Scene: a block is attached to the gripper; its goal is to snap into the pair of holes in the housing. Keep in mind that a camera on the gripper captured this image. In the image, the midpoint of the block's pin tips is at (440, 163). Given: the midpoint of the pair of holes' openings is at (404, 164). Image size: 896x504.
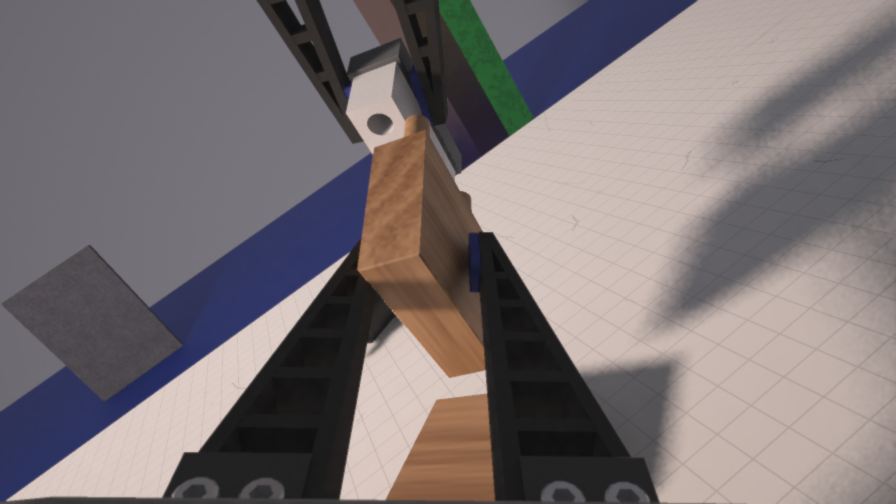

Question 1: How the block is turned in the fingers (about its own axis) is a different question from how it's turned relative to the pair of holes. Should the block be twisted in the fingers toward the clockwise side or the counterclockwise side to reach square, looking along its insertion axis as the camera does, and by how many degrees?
the clockwise side, 24.5 degrees
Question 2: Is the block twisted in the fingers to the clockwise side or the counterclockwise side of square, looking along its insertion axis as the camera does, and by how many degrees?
the counterclockwise side, 24.5 degrees
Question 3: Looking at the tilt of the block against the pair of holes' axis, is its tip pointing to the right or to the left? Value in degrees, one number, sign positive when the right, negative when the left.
-0.6
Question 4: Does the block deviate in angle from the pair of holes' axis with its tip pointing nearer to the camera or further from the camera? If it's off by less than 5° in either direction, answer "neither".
neither
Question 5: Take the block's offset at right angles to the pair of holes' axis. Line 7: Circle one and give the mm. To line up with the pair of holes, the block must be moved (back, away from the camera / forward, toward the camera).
Back, away from the camera, 1.8 mm
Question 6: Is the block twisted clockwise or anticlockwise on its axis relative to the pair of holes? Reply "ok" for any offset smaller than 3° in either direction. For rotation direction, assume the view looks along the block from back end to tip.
ok
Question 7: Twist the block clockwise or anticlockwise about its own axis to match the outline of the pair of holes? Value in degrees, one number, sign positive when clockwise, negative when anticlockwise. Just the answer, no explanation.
0.3
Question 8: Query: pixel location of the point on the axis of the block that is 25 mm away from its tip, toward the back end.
(438, 227)
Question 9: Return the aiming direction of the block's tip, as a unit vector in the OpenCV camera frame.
[0.00, -0.76, 0.66]
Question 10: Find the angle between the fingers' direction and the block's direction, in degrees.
19.8°
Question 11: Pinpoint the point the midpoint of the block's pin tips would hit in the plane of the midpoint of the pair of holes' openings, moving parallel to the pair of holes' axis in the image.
(440, 162)
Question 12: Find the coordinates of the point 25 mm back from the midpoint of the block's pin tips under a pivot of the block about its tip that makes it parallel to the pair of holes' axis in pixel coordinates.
(437, 226)
